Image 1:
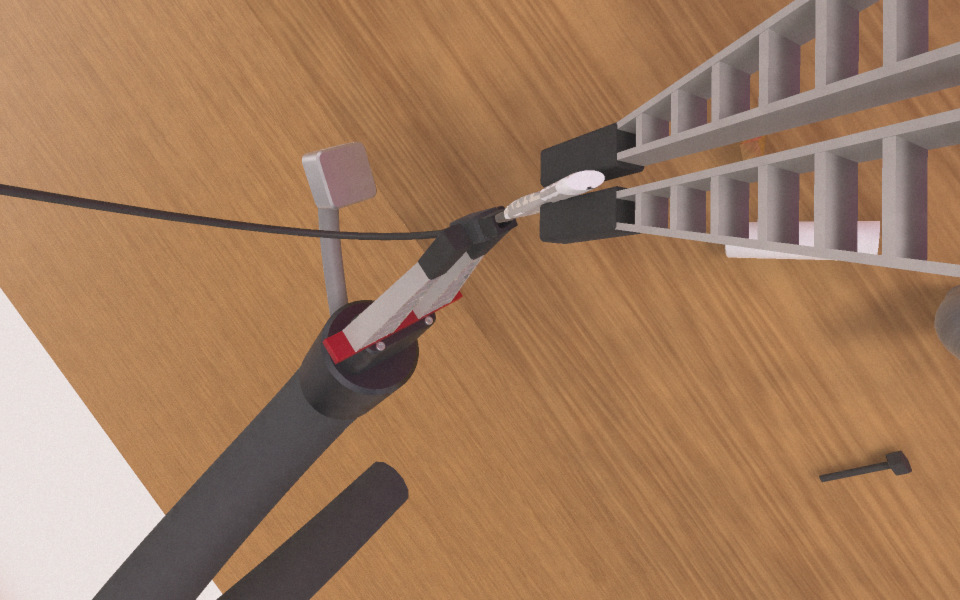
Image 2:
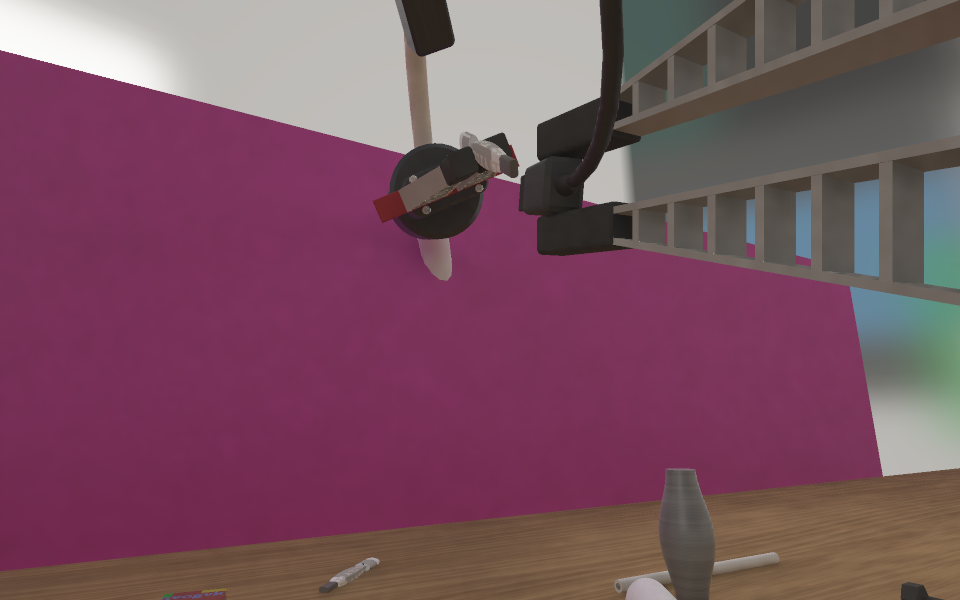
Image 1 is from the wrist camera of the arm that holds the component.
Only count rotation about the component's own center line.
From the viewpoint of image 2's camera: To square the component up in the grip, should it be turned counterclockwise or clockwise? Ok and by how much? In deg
12° counterclockwise

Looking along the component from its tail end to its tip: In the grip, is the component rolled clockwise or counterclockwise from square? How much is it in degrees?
12° counterclockwise

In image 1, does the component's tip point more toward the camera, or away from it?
away

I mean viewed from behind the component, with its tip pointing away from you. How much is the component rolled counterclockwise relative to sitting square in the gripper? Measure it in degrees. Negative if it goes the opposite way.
12

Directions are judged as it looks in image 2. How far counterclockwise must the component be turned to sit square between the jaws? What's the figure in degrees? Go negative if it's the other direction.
12
